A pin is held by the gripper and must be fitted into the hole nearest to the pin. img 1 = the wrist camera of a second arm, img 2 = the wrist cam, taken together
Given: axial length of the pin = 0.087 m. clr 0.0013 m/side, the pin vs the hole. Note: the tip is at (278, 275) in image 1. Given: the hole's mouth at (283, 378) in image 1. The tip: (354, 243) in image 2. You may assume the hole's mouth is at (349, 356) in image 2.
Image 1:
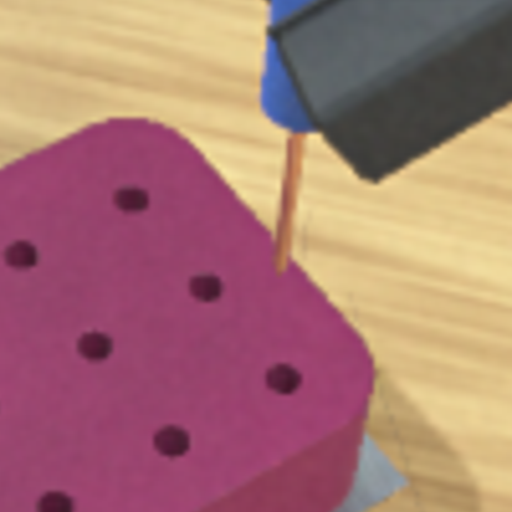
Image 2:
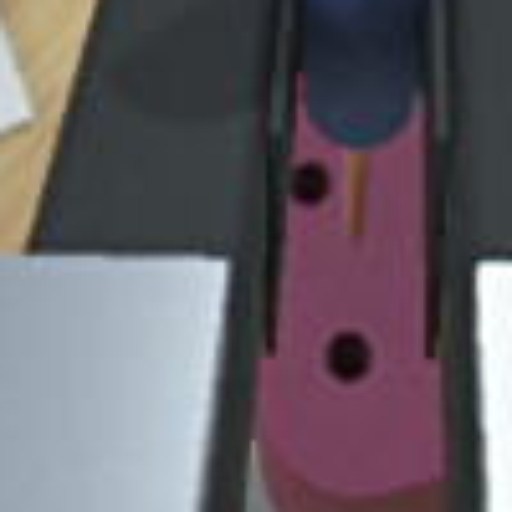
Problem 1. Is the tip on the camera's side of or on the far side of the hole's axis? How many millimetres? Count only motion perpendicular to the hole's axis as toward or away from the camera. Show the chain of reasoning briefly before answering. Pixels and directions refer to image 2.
Image 2: tip at (354, 243), hole at (349, 356)
Image 1: tip at (278, 275), hole at (283, 378)
Let g be the gap along the axis, d the offset away from image 2's camera, and s the offset to the right in image 2
s ≈ 0.1 mm
In image 2 it looks 9.2 mm out along the axis: 0.29 g + 0.96 d = 9.2
In image 1 it looks 12.3 mm out along the axis: 0.56 g - 0.37 d + 0.74 s = 12.3
Solving: g = 23.5 mm, d = 2.5 mm
So: far side, 2.5 mm
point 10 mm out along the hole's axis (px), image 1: (290, 334)
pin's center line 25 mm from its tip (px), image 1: (295, 146)
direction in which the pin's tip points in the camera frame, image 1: [-0.12, 0.58, 0.80]
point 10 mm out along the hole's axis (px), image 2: (350, 322)
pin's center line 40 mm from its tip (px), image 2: (361, 53)
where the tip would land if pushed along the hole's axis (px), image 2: (351, 328)
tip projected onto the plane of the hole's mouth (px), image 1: (264, 382)
